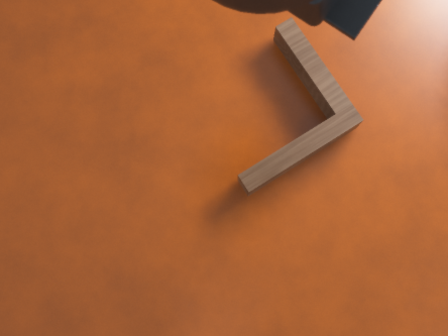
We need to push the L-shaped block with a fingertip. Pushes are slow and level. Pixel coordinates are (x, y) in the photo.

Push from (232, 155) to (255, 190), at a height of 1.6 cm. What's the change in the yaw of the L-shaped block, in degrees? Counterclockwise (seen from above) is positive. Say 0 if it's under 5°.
15
